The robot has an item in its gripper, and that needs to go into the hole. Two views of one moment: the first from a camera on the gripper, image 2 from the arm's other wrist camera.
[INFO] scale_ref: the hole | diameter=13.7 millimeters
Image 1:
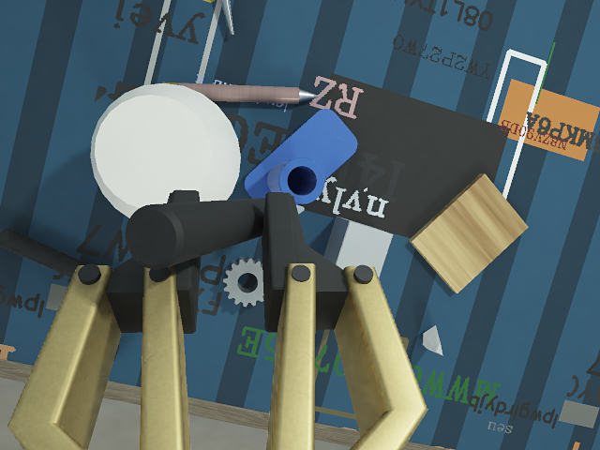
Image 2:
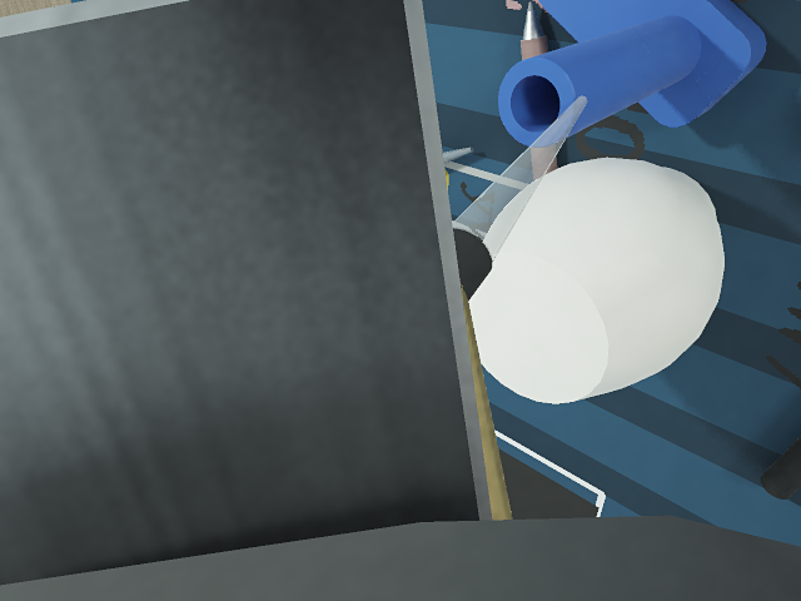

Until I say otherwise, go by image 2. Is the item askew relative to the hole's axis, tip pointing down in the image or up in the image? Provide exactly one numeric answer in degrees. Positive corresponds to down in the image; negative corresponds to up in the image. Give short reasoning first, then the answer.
Tip at (582, 100)
50 mm back along its center line: (472, 242)
If it were straight, that would be at (453, 157)
The difference has a component of 89.1 px down in the image
At about 5.36 px/mm, that's 89.1 / 5.36 = 16.6 mm
Its tail end leans asin(16.6 / 50) = 19° that way, so its tip points up in the image
Answer: -19
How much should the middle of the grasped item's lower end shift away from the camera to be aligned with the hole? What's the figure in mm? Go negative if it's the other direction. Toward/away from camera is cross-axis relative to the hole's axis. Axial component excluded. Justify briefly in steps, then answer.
Tip at (582, 100), hole at (534, 104)
Gap along the axis ≈ 0.5 mm
Pushed straight in, it lands at (583, 99)
Its miss has a component of 48.4 px toward the camera
Scale that way ≈ 3.89 px/mm
Offset = 48.4 / 3.89 = 12.4 mm
Answer: 12.4
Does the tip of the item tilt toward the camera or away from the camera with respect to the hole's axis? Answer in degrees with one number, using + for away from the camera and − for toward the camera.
-7
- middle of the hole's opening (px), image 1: (302, 180)
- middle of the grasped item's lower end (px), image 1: (302, 208)
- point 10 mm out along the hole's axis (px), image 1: (305, 181)
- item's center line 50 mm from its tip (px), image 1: (271, 214)
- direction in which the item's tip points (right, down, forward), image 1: [0.24, -0.07, 0.97]
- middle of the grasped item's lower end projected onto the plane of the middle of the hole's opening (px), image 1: (301, 208)
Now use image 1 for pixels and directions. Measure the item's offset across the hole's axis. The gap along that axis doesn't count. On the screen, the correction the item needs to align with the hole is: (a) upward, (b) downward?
(a) upward
